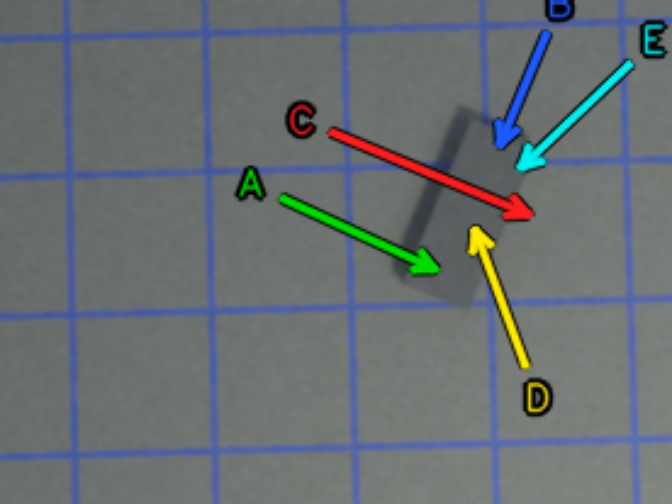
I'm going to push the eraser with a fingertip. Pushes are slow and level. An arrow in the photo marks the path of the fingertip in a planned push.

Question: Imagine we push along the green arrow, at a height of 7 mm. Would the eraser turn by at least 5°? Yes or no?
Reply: Yes

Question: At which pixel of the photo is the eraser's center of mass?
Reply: [469, 216]

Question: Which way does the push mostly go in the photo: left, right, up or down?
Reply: right

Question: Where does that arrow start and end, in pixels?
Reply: From [282, 198] to [434, 269]
